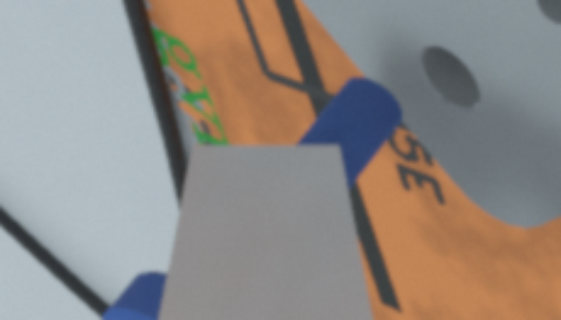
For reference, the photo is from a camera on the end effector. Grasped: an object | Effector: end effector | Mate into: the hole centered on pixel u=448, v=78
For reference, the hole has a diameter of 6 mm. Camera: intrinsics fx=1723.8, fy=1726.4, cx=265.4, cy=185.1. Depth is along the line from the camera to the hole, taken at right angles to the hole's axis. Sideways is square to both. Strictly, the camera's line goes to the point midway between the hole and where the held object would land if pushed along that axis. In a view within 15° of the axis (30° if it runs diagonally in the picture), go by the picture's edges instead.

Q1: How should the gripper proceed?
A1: Swing the object's tail end 9° up in the image and 4° away from the camera, pivoting on its tip. Shift the object 3 mm down in the image and 5 mm towards the camera. Then slide it straight in.
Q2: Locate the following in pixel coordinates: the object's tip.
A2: (373, 102)
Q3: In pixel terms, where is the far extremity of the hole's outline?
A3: (434, 91)
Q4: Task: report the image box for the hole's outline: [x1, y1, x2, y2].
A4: [420, 47, 477, 109]
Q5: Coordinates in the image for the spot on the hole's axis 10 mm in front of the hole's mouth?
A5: (365, 152)
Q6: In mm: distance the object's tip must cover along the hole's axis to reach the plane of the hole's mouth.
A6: 4 mm
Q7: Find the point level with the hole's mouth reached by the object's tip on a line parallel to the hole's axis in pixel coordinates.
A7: (401, 77)
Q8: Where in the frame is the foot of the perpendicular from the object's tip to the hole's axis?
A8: (419, 104)
